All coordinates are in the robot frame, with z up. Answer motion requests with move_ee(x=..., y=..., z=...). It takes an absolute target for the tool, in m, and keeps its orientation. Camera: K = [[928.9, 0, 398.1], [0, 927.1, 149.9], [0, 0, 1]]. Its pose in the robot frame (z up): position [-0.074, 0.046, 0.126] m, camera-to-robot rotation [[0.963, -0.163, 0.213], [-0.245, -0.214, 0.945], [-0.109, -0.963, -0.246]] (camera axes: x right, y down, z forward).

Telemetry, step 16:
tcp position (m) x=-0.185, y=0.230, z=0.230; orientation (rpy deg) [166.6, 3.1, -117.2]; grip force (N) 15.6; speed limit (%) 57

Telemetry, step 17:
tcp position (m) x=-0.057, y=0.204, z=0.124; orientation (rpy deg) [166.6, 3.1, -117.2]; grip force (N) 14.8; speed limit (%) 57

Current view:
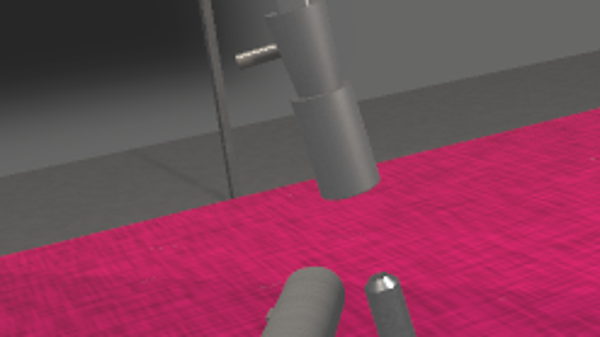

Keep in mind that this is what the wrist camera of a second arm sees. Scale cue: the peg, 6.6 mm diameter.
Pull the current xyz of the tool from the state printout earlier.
x=-0.057, y=0.204, z=0.124

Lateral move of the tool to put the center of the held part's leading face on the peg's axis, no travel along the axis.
move_ee(x=-0.057, y=0.204, z=0.124)

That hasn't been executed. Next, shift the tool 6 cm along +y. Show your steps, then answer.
Now at x=-0.057, y=0.204, z=0.124
Move by x=0.000, y=0.060, z=0.000
x: -0.057 + 0.000 = -0.057
y: 0.204 + 0.060 = 0.264
z: 0.124 + 0.000 = 0.124
Answer: move_ee(x=-0.057, y=0.264, z=0.124)
